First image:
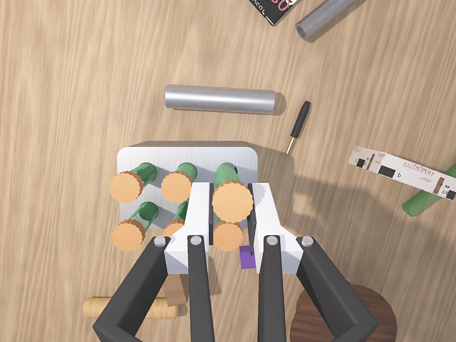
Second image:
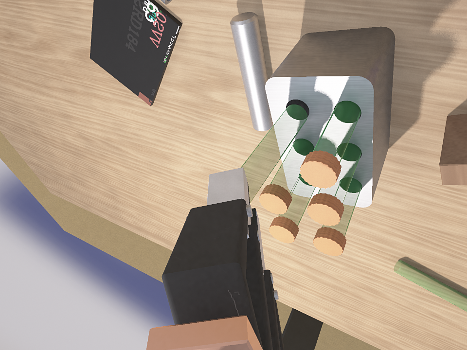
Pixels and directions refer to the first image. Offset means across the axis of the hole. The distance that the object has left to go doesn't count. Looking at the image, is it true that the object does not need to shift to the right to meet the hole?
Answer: No

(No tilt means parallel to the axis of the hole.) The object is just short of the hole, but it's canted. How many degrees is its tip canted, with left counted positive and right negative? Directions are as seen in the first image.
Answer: +1.6°

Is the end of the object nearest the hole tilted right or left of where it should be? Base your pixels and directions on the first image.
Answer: left

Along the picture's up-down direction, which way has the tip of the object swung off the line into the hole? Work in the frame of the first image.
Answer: Downward
